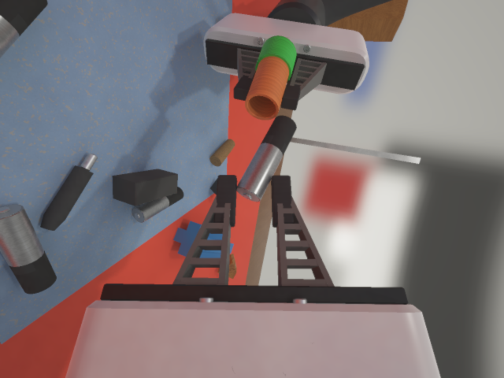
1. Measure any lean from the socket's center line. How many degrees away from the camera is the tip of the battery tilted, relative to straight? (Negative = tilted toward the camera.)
-2°
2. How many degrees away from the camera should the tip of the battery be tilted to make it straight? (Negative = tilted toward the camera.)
2°
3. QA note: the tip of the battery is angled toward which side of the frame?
Right
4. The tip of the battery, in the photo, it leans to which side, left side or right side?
right
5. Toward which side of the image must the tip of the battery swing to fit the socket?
Left
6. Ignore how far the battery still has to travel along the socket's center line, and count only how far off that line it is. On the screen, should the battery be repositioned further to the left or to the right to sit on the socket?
It should be repositioned further to the left.
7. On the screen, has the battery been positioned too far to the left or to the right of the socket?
It has been positioned too far to the right.
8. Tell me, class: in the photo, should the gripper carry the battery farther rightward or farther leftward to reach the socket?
It should carry it farther leftward.
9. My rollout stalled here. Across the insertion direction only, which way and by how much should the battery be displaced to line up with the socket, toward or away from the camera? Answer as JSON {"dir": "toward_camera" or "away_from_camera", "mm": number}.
{"dir": "toward_camera", "mm": 4.6}
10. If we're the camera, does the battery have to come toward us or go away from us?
toward us
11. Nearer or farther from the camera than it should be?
farther
